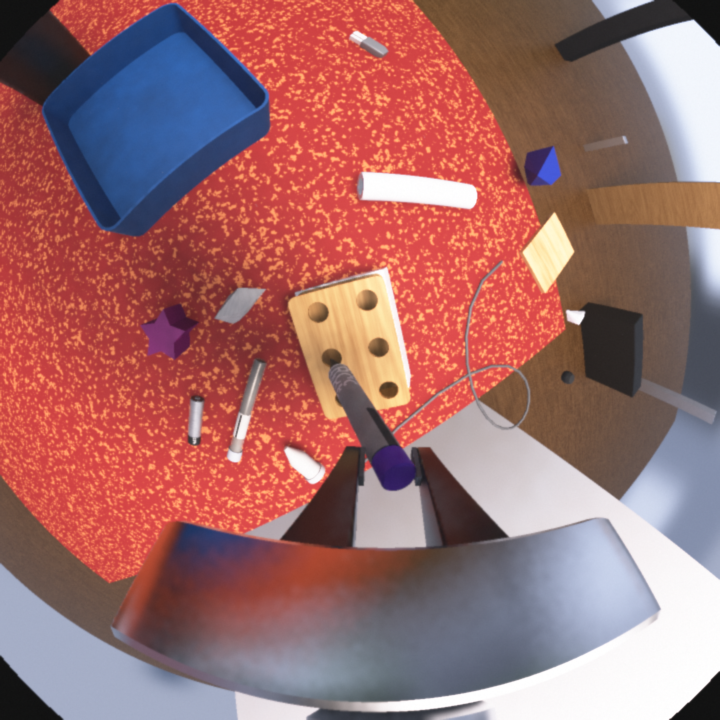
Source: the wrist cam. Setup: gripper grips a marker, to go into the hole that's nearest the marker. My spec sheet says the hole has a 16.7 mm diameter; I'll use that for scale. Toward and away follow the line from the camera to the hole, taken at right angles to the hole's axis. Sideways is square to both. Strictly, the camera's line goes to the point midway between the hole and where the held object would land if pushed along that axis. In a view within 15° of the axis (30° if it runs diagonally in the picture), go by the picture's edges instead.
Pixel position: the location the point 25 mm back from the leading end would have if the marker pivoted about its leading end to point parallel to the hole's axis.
(326, 371)
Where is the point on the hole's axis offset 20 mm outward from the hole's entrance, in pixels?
(328, 367)
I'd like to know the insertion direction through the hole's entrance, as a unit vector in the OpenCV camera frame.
[0.02, -0.36, 0.93]
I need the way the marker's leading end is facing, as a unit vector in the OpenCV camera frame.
[-0.31, -0.35, 0.88]
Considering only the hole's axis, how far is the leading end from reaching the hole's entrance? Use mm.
0.4 mm
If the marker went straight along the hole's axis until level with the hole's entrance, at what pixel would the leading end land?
(331, 358)
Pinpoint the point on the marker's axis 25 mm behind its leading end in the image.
(337, 371)
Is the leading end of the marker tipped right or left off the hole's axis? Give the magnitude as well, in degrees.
18° left
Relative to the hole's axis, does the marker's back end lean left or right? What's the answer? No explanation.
Right
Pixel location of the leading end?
(331, 359)
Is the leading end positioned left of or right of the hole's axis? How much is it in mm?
0.3 mm left
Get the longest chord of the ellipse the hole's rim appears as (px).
20
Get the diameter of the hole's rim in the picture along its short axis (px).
19
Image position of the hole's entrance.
(331, 358)
